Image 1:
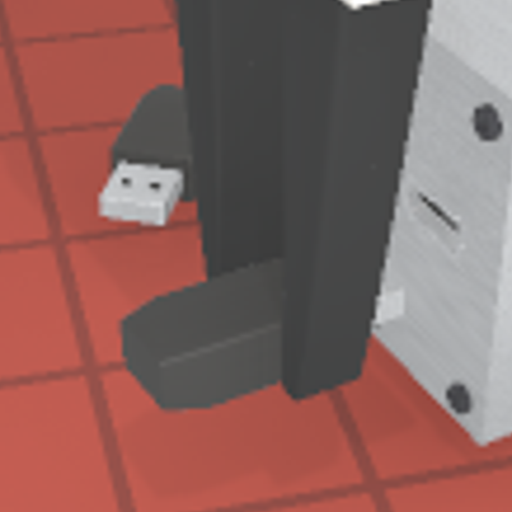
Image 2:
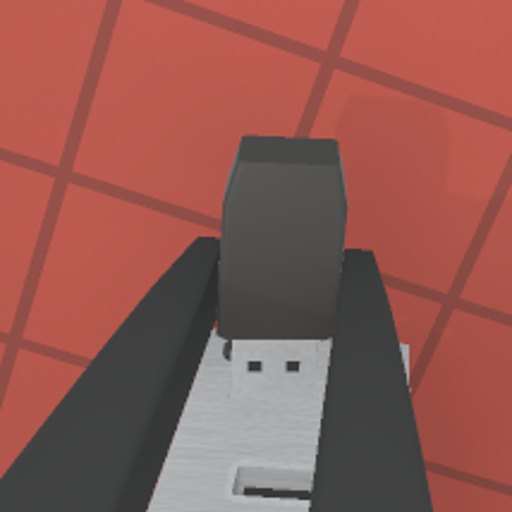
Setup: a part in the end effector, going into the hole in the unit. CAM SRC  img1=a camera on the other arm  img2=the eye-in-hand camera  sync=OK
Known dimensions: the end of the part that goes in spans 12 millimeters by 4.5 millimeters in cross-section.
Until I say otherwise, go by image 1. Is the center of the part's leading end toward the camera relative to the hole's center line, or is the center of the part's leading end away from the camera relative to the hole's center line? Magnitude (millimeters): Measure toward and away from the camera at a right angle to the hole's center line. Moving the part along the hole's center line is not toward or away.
away, 2.5 mm
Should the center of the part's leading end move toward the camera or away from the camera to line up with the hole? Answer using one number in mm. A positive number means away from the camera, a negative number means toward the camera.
-2.5
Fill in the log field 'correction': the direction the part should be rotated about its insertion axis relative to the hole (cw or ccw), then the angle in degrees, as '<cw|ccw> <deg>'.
cw 7
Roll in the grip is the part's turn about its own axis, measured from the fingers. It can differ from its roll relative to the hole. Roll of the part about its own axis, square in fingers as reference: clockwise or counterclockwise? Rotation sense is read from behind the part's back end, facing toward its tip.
counterclockwise
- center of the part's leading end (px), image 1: [382, 284]
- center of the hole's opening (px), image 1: [433, 217]
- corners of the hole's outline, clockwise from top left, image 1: [410, 182], [458, 225], [456, 254], [408, 210]
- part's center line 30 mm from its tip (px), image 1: [196, 346]
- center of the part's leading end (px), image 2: [272, 388]
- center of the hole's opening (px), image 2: [279, 483]
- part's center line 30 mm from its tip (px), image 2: [285, 204]
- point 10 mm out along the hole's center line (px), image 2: [283, 425]
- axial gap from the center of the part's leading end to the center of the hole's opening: 10.0 mm
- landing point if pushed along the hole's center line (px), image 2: [268, 444]
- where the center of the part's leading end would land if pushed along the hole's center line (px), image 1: [440, 264]
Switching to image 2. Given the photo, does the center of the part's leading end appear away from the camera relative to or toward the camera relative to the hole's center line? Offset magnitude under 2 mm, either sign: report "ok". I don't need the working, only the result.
away
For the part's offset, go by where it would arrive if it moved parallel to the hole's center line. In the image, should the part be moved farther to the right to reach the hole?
Yes
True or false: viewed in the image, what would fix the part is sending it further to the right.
True
